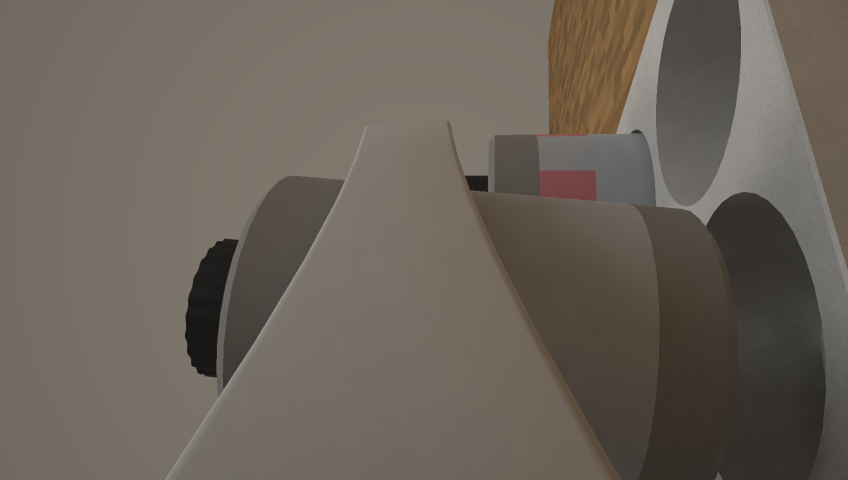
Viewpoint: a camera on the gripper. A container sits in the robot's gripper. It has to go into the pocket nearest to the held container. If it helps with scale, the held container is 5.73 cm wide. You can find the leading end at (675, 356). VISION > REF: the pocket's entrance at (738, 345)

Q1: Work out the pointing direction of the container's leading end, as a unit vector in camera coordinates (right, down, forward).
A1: [0.99, 0.09, -0.10]

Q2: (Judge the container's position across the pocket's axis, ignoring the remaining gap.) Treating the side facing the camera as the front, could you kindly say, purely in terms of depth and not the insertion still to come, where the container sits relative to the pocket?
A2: In front of it

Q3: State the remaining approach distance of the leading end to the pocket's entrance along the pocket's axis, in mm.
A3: 13 mm

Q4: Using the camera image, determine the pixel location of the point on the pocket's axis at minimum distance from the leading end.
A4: (670, 343)

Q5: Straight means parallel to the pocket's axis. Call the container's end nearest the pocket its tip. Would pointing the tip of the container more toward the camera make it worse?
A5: No

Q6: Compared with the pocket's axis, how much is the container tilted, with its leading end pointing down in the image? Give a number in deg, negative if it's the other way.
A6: +4

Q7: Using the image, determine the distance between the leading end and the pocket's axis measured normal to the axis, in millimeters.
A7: 4
